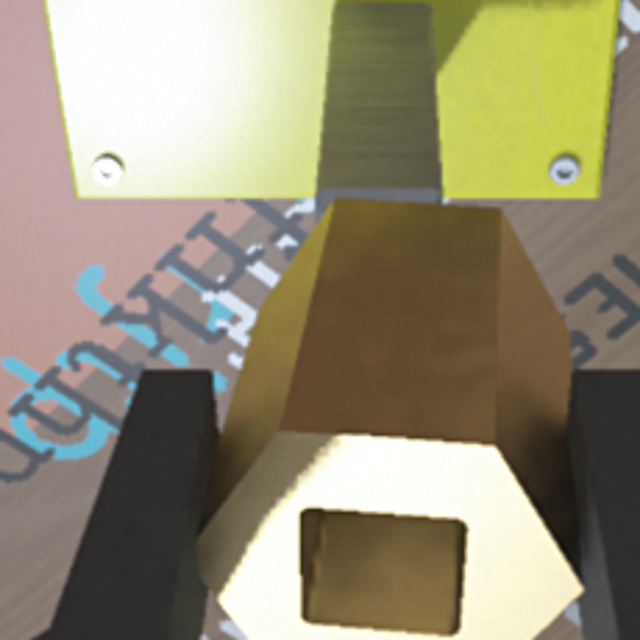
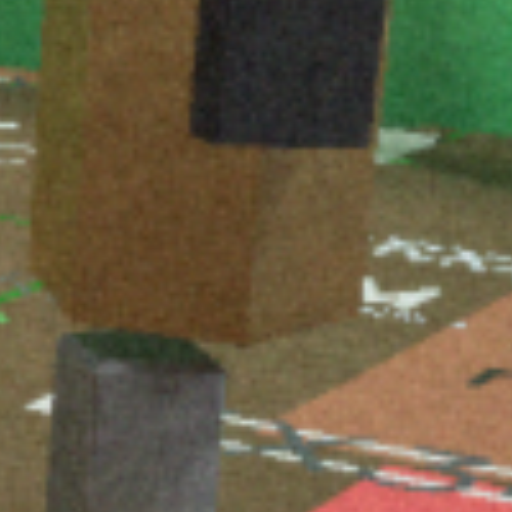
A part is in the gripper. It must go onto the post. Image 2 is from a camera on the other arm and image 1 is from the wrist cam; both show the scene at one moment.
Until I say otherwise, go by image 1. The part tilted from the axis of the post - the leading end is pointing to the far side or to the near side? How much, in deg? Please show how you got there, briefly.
If it were straight, the part would be seen about 36° from end-on
It's seen about 35° from end-on
Its tail end leans 36 - 35 = 1° to the near side, so its leading end points to the far side
Answer: Far side, 1°
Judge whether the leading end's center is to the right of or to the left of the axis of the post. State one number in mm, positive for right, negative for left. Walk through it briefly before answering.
Leading end at [413, 319], post at [379, 249]
Gap along the axis ≈ 4.0 mm
Pushed straight on, it lands at [412, 295]
Its miss has a component of 33.0 px right
Scale that way ≈ 9.88 px/mm
Offset = 33.0 / 9.88 = 3.3 mm
Answer: 3.3
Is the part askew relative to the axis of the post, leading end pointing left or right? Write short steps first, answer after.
Leading end at [413, 319]
30 mm back along its center line: [387, 529]
If it were straight, that would be at [417, 539]
The difference has a component of 30.9 px left
At about 12.31 px/mm, that's 30.9 / 12.31 = 2.5 mm
Its tail end leans asin(2.5 / 30) = 5° that way, so its leading end points right
Answer: Right
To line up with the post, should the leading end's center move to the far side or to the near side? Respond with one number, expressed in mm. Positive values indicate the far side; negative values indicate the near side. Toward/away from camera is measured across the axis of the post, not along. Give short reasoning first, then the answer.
Image 1: leading end at [413, 319], post at [379, 249]
Image 2: leading end at [191, 293], post at [141, 345]
Let g be the gap along the axis, d the offset away from image 1's camera, and s the offset to the right in image 1
s ≈ 3.3 mm
In image 1 it looks 6.9 mm out along the axis: 0.55 g + 0.83 d - 0.02 s = 6.9
In image 2 it looks 5.1 mm out along the axis: 0.97 g + 0.08 d + 0.22 s = 5.1
Solving: g = 4.0 mm, d = 5.7 mm
Answer: -5.7
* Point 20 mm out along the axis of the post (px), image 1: [377, 375]
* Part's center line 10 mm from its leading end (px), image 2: [200, 187]
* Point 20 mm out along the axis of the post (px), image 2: [157, 126]
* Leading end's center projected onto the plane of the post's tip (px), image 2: [188, 336]
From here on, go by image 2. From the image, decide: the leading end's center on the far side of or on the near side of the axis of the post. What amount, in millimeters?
Far side, 5.1 mm
